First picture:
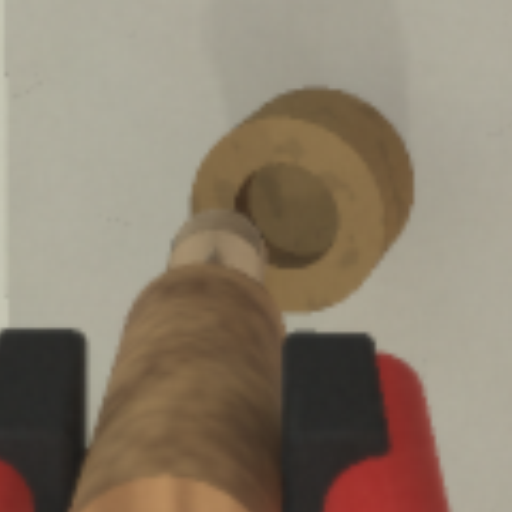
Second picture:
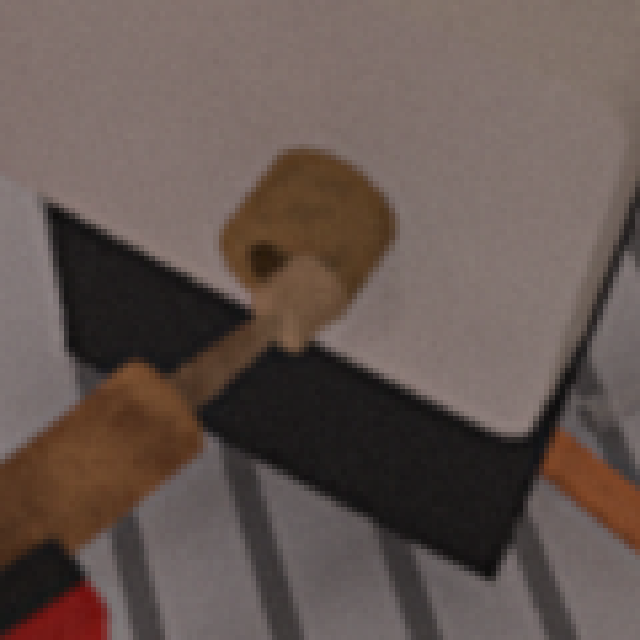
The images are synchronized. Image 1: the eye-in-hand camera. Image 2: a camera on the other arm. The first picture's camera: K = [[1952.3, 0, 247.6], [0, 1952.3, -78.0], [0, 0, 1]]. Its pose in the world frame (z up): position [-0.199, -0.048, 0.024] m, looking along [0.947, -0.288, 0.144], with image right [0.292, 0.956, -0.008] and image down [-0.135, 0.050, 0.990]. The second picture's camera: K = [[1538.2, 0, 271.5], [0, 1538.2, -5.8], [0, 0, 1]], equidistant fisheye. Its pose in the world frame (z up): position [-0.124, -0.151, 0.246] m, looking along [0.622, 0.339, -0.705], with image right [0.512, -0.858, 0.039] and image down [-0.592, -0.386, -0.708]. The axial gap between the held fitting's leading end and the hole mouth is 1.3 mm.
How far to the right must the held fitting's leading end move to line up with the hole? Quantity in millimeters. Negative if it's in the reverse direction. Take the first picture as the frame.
6.5
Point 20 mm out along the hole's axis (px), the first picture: (223,279)
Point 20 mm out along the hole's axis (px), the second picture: (200,382)
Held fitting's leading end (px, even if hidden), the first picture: (218,254)
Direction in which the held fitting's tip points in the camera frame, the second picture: [0.72, -0.49, 0.49]
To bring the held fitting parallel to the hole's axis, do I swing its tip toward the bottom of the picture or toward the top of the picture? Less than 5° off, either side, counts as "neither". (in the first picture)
neither
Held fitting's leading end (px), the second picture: (322,283)
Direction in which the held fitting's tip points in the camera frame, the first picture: [0.03, -0.11, 0.99]
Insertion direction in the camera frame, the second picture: [0.51, -0.59, 0.62]
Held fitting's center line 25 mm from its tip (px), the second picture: (175,400)
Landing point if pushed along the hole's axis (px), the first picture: (222,250)
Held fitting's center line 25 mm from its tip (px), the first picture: (205,336)
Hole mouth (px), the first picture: (285,216)
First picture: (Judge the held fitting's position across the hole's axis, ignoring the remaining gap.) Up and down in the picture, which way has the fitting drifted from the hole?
Down
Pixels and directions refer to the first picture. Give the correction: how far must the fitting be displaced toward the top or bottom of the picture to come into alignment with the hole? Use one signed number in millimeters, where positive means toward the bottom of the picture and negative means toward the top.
-4.1 mm
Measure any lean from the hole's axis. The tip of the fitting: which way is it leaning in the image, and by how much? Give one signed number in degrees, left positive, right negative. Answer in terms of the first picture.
15°
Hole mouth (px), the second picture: (282,272)
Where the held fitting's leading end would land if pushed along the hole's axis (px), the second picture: (327,276)
